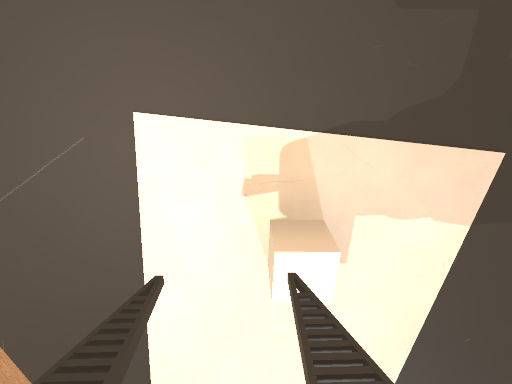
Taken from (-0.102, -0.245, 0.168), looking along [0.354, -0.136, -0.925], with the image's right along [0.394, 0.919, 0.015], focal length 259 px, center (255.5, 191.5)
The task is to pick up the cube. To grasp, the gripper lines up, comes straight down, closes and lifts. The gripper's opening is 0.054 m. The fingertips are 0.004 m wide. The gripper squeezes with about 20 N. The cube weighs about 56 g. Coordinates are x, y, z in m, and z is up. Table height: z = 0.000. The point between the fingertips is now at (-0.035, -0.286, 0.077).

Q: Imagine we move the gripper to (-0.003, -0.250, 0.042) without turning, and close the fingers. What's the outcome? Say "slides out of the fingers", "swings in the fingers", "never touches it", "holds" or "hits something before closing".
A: never touches it

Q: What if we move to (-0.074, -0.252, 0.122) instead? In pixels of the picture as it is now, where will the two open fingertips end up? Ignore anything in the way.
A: (138, 237) and (403, 232)

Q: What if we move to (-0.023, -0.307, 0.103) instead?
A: (108, 368) and (253, 364)
